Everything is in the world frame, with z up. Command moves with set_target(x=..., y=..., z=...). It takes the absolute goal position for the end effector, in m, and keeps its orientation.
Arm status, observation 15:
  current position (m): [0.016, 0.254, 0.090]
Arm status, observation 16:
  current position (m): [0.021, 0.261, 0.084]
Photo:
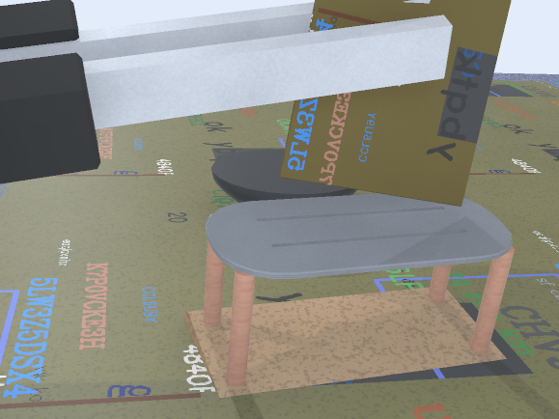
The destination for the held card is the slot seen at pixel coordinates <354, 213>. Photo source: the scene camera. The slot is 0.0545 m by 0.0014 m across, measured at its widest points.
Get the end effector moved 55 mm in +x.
set_target(x=0.076, y=0.261, z=0.084)
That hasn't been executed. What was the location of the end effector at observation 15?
[0.016, 0.254, 0.090]
